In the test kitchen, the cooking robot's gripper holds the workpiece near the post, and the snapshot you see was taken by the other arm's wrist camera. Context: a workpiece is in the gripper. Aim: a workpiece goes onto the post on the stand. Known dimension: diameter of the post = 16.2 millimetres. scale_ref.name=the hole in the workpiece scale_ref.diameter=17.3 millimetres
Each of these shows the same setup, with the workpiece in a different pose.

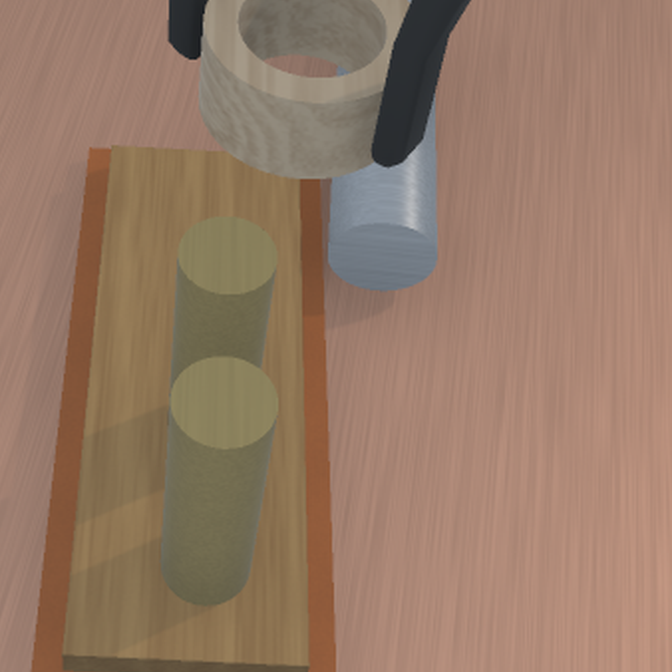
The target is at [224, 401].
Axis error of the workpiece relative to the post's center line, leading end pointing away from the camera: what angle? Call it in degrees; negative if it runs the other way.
0.0
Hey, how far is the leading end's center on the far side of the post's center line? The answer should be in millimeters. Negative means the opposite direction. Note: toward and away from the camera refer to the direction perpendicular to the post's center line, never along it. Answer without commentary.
9
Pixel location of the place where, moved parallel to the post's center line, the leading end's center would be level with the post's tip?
[262, 359]
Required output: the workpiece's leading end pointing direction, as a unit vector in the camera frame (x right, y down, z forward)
[-0.05, 0.64, 0.77]
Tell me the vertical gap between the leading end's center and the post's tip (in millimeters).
56 mm

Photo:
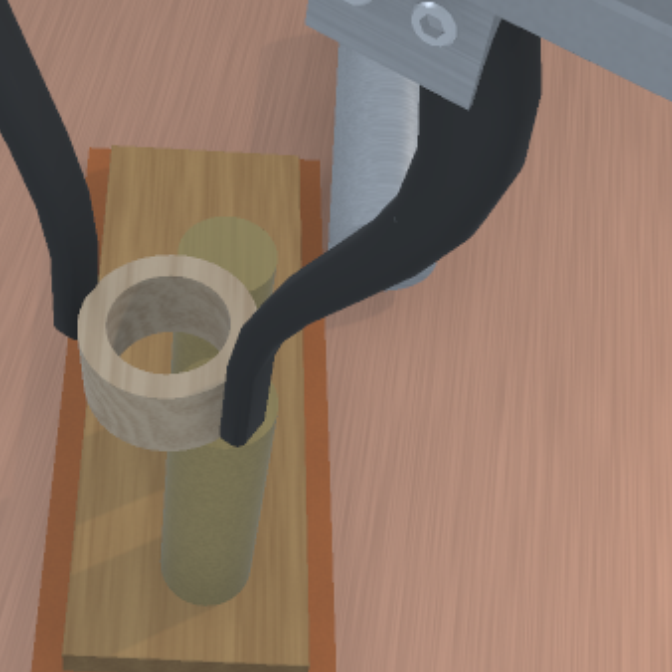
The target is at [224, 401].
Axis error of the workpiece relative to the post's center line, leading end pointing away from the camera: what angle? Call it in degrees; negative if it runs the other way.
-2.5
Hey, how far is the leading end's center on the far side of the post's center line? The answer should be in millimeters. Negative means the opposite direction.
-1
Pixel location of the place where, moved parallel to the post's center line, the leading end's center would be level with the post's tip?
[169, 404]
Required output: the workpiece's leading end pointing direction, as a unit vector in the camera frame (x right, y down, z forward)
[0.01, 0.67, 0.74]
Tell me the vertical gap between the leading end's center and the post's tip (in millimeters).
7 mm

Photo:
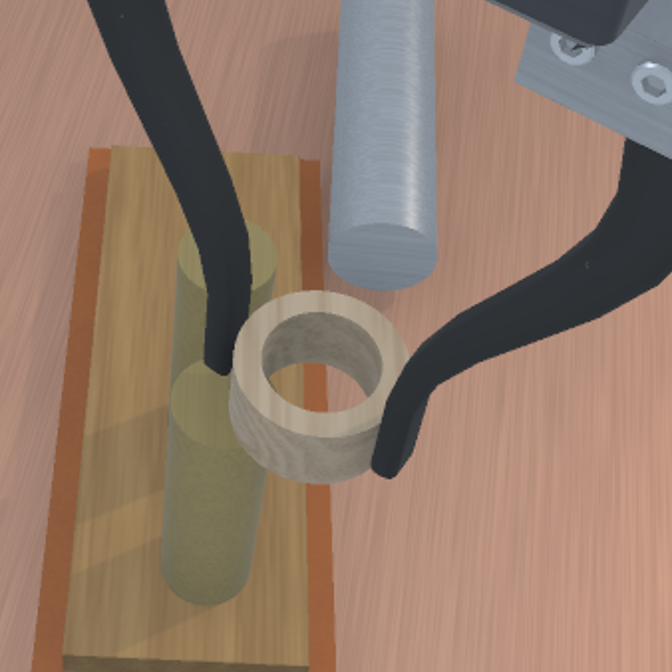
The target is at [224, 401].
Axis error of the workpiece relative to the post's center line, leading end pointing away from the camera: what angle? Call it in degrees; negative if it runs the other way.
-0.5
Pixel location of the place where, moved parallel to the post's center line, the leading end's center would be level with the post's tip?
[312, 412]
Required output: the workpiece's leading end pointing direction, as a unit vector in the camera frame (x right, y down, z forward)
[-0.04, 0.64, 0.76]
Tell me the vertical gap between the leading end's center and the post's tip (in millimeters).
1 mm

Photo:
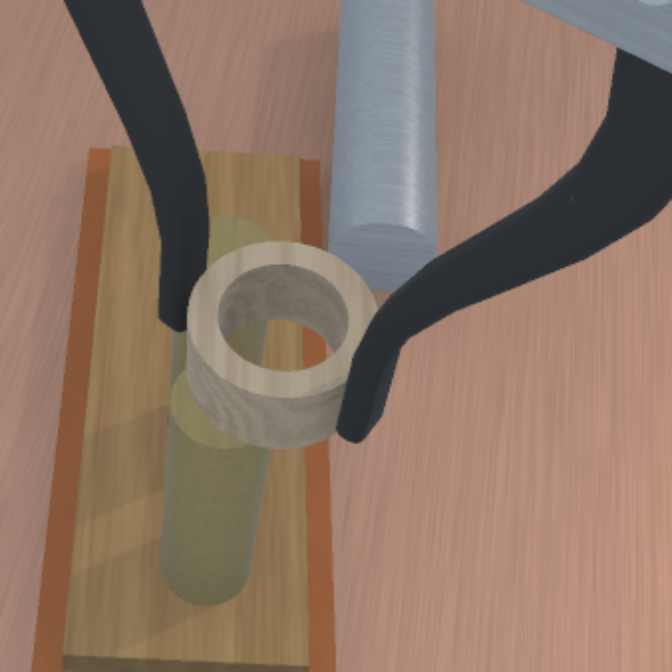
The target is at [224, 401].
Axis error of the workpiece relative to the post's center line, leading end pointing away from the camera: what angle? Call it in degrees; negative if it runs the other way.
0.5
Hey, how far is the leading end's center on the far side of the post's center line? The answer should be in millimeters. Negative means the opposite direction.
-4
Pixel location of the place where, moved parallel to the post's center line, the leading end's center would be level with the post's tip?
[267, 431]
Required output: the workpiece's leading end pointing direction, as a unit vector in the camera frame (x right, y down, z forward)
[-0.02, 0.63, 0.77]
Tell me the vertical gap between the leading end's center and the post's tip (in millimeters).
16 mm

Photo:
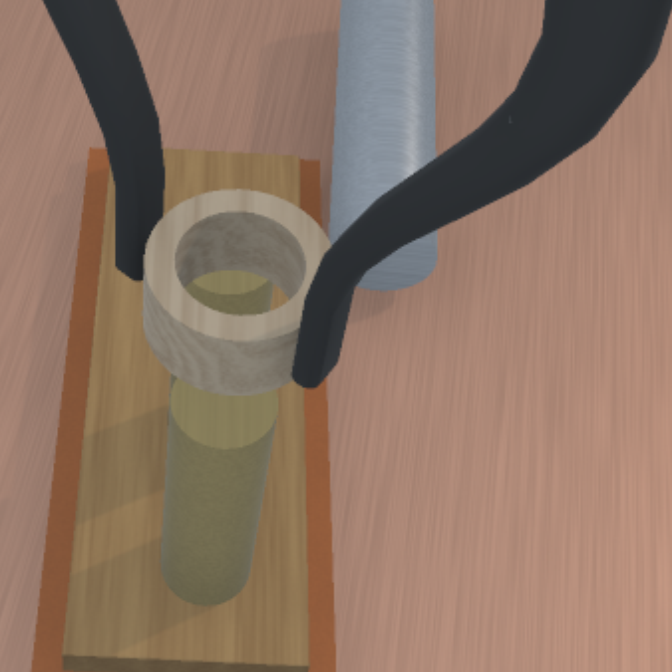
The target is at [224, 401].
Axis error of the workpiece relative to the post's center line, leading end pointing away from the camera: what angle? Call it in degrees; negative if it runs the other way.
0.0
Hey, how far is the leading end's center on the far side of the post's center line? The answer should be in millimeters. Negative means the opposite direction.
0
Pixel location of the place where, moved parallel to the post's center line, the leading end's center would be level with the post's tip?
[224, 401]
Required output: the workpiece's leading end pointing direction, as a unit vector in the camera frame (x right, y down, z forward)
[-0.05, 0.64, 0.77]
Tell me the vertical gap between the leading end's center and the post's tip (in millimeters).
21 mm

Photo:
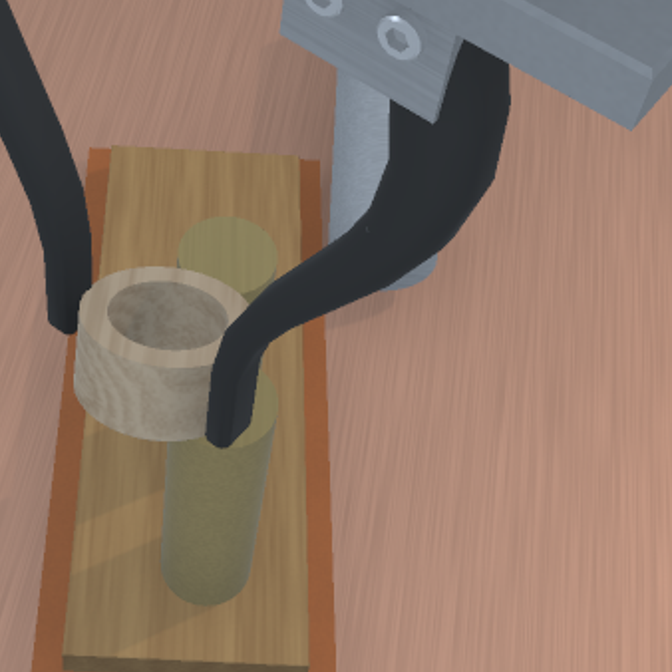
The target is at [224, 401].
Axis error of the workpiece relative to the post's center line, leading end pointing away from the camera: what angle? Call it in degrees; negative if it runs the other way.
-20.1
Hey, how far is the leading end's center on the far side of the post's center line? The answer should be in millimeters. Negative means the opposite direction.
-1
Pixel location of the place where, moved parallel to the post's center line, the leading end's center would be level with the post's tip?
[158, 403]
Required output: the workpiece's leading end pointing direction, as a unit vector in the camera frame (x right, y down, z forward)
[-0.11, 0.86, 0.50]
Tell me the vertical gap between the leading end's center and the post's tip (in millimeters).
4 mm

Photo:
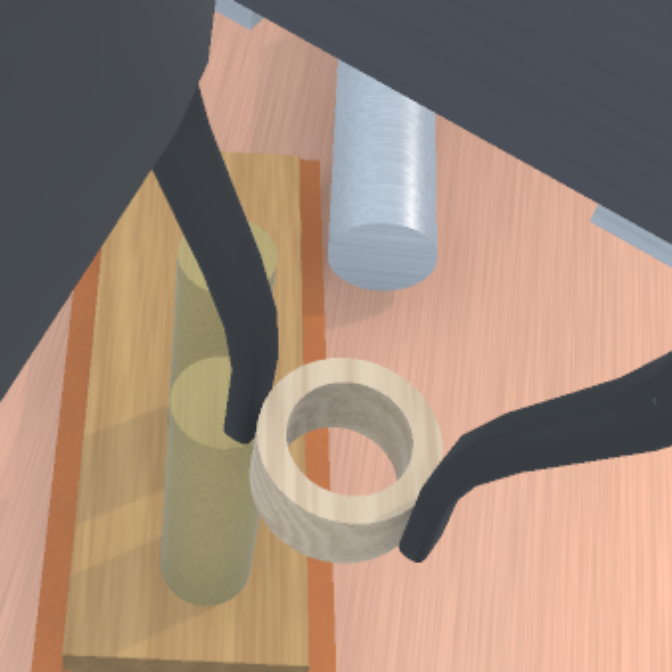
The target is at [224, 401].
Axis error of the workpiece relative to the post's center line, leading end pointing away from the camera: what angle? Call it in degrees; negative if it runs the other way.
2.5
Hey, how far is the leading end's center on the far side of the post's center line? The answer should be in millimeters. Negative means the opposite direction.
-11
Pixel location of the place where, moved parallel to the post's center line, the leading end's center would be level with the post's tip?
[335, 487]
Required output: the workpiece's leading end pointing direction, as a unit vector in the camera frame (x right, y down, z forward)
[-0.06, 0.60, 0.80]
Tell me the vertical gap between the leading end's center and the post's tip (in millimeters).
2 mm
